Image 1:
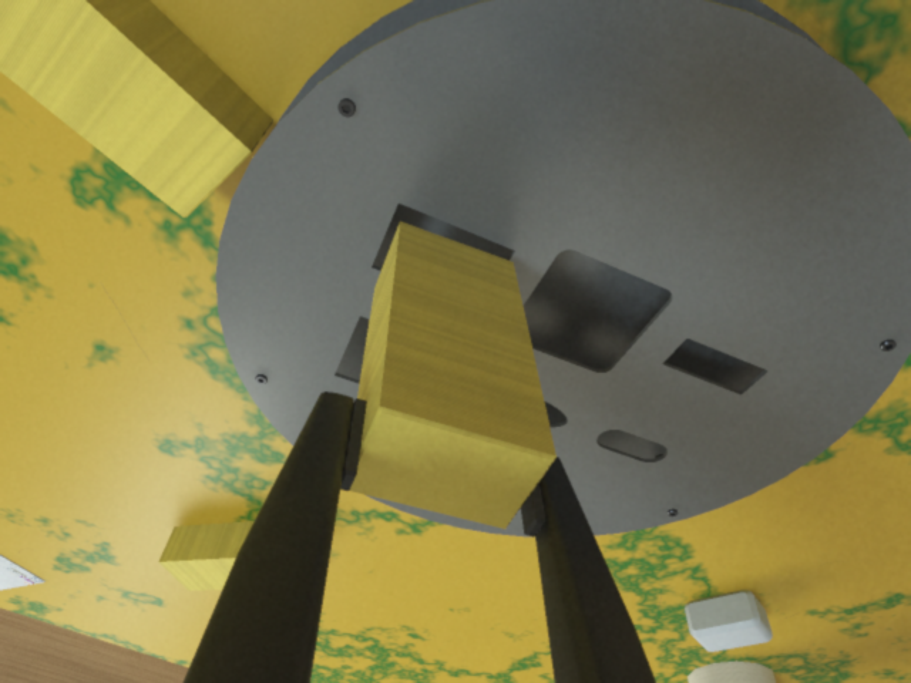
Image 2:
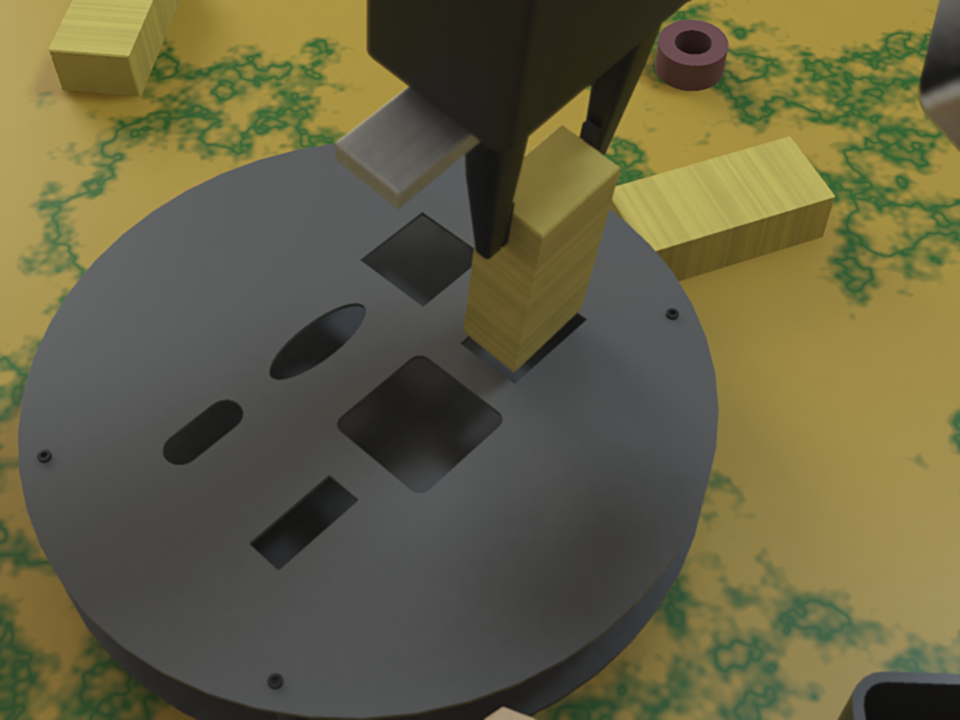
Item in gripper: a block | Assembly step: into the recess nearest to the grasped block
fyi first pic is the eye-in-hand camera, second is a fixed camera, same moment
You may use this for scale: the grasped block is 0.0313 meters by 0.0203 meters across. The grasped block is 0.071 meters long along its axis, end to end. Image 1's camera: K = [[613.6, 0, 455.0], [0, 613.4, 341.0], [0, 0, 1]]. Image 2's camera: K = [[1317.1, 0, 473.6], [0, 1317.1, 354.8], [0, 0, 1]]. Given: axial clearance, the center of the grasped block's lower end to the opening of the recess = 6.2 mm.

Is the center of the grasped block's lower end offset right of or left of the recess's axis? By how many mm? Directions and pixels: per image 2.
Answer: left, 0.6 mm
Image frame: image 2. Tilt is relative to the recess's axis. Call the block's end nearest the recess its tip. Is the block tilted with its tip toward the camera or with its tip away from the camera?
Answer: It's tilted 7° with its tip away from the camera.
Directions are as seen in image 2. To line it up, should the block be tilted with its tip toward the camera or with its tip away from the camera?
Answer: Tilt it 7° with its tip toward the camera.
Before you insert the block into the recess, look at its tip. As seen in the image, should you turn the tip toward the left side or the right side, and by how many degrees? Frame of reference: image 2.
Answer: The right side, 5 degrees
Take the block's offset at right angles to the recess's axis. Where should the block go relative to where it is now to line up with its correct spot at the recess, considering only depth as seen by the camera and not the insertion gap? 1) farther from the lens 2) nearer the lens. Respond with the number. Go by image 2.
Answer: 1
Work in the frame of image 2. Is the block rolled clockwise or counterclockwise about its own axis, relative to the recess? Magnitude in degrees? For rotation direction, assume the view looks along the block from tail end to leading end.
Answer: counterclockwise, 1°
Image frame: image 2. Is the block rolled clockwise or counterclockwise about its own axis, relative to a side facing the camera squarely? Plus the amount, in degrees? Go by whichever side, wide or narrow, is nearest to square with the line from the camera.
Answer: clockwise, 31°
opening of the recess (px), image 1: (441, 259)
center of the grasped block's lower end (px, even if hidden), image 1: (443, 273)
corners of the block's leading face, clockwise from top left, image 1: (401, 223), (510, 262), (480, 319), (377, 285)
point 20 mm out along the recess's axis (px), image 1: (435, 305)
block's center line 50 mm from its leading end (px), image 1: (446, 395)
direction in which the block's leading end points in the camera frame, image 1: [-0.03, -0.58, 0.82]
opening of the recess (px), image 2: (524, 331)
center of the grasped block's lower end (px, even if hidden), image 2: (522, 320)
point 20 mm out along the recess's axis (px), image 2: (525, 289)
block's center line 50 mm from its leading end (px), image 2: (542, 225)
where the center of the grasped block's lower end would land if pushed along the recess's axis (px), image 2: (522, 333)
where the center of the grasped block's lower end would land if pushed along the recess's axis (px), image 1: (445, 260)
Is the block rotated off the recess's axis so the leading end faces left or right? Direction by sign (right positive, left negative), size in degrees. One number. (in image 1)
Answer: -4
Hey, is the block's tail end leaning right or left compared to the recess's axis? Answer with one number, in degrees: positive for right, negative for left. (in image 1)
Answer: 4
